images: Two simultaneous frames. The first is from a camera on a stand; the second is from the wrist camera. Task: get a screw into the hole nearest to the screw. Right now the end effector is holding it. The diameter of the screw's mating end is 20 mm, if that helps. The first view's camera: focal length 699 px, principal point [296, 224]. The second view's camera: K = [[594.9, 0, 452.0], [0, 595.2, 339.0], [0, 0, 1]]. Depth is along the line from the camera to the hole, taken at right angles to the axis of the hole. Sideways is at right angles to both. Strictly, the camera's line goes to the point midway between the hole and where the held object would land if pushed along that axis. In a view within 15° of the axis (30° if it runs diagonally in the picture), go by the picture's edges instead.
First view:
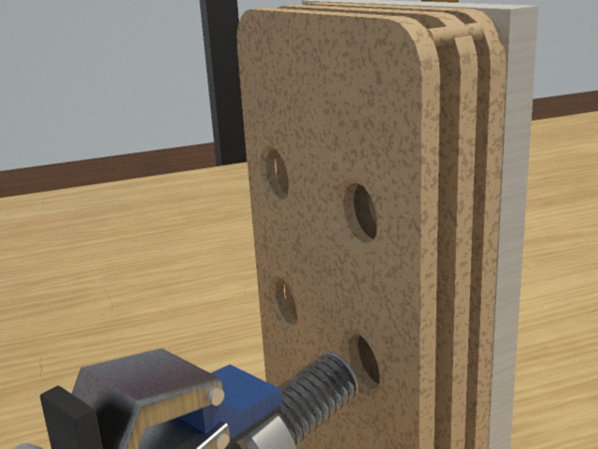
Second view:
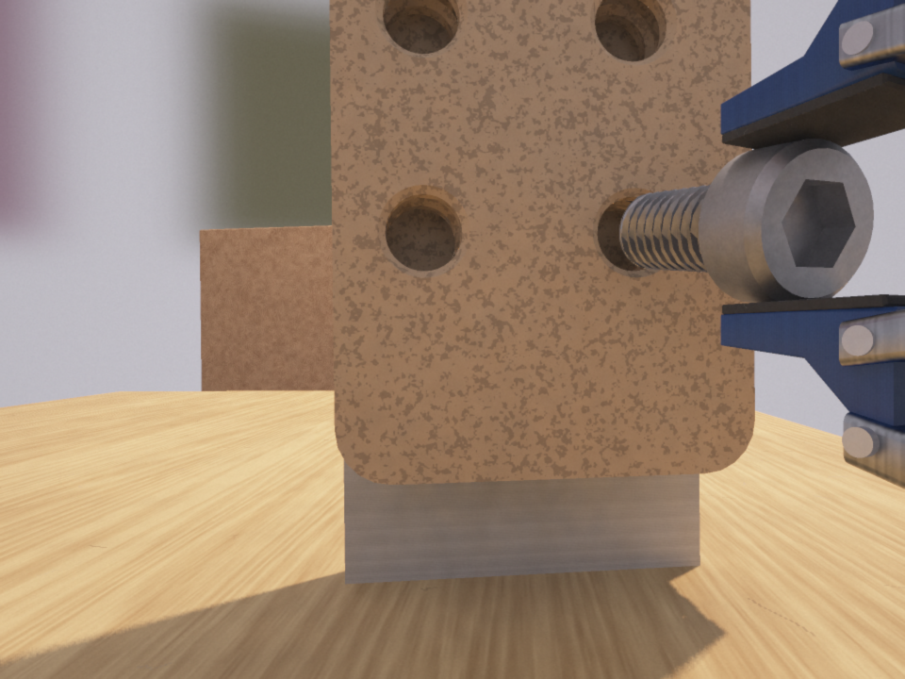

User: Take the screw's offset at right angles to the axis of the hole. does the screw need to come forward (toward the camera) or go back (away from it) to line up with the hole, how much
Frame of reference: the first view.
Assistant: forward, 0.8 mm
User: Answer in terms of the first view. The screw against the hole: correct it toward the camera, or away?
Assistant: toward the camera
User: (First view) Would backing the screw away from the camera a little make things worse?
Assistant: Yes
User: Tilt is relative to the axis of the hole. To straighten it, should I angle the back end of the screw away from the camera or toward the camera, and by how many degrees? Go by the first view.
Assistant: Away from the camera, 5 degrees
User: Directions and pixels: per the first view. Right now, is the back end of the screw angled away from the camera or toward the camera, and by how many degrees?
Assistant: Toward the camera, 5 degrees
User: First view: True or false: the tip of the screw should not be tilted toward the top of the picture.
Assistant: True
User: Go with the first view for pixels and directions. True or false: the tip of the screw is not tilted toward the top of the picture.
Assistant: False
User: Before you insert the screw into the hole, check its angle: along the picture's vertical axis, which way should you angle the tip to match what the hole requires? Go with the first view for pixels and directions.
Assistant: Down
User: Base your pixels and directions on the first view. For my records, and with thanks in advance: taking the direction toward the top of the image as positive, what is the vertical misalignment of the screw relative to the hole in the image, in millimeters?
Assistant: -1.0 mm
